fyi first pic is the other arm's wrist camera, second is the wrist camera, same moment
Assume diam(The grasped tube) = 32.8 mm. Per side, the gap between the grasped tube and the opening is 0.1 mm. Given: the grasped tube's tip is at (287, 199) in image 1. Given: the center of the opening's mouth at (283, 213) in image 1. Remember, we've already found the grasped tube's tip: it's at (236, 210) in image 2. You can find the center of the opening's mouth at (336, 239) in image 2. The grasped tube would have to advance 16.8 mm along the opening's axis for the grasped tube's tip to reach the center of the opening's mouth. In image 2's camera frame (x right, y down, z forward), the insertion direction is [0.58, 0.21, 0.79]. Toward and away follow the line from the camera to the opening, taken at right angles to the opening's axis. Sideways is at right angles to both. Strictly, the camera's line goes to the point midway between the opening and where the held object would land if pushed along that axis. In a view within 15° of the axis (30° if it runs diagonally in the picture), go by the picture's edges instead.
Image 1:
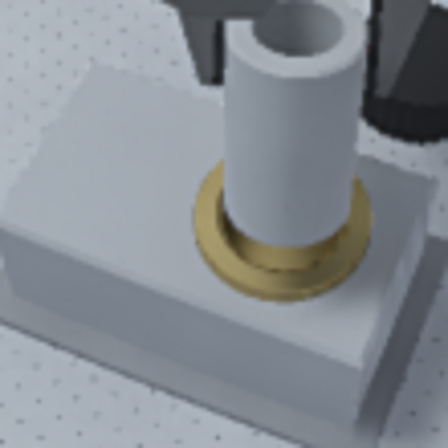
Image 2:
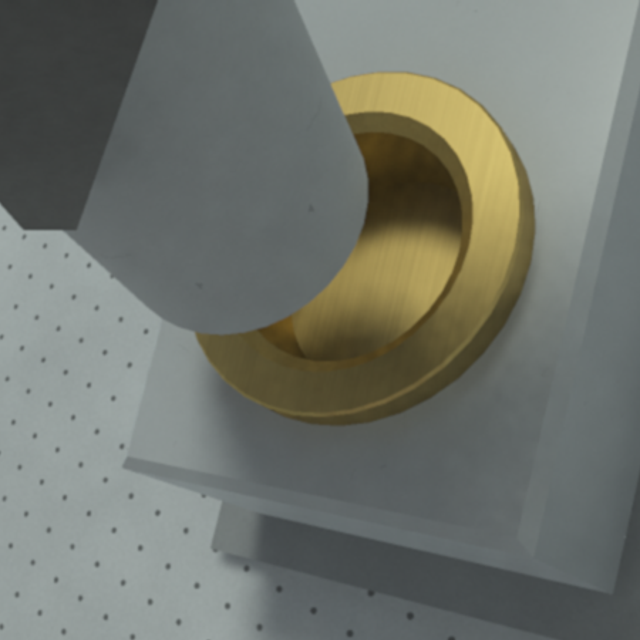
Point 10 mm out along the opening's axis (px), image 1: (284, 194)
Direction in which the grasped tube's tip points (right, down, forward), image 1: [-0.07, 0.71, 0.71]
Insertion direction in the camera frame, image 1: [-0.07, 0.55, 0.83]
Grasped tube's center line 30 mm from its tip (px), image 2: (138, 75)
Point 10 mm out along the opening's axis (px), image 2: (302, 210)
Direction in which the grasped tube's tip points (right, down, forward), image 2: [0.40, 0.25, 0.88]
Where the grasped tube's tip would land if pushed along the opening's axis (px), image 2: (298, 258)
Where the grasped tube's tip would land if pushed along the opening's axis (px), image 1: (285, 232)

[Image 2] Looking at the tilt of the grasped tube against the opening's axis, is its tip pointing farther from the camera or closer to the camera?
Farther

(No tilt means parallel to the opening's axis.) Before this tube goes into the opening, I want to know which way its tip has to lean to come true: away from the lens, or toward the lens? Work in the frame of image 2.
Toward the lens

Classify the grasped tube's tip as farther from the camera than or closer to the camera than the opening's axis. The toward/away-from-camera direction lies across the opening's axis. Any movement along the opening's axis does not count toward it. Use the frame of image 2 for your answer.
Farther

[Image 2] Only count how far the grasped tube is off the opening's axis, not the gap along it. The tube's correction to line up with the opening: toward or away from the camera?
Toward

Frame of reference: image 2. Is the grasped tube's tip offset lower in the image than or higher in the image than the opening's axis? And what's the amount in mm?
Lower, 5 mm

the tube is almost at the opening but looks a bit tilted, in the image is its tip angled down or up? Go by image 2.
its tip is angled down.

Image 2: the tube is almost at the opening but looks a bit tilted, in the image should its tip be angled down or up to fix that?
its tip should be angled up.

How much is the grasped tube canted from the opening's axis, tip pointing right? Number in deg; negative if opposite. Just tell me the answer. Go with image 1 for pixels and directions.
0

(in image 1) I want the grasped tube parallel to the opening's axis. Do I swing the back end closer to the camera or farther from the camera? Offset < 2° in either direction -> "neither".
Closer

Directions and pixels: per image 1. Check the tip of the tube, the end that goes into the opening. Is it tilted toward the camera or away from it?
Toward the camera
